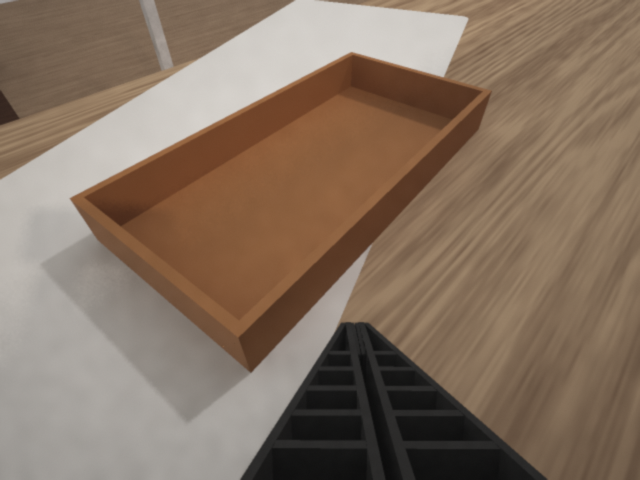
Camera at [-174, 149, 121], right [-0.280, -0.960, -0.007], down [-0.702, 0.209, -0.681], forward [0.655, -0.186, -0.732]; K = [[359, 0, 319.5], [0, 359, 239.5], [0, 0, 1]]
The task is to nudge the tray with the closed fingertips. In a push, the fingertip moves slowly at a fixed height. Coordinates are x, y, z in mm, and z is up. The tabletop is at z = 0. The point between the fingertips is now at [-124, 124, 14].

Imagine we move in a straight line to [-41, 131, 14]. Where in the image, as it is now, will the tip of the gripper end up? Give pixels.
[280, 188]

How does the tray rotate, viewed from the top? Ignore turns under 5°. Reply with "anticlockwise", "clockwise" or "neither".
clockwise

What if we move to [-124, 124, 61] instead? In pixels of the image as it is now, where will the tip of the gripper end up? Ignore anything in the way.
[367, 243]

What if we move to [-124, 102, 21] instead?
[419, 313]

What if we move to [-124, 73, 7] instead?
[486, 313]
